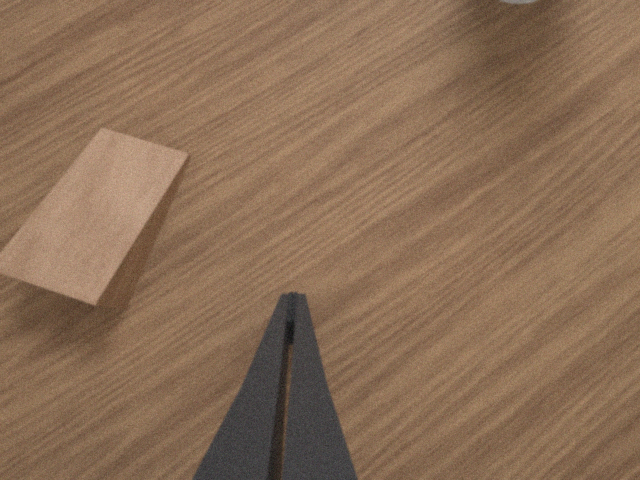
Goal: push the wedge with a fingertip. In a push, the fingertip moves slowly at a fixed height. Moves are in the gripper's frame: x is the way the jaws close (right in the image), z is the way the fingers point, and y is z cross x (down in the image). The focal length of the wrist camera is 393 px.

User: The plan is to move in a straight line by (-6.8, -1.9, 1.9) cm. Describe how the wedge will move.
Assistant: It slides along with almost no turn.

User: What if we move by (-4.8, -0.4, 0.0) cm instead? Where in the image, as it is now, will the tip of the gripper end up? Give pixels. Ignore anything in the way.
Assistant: (158, 298)

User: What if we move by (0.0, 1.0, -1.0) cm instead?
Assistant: (294, 343)

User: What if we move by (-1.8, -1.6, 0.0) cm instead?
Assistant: (238, 268)
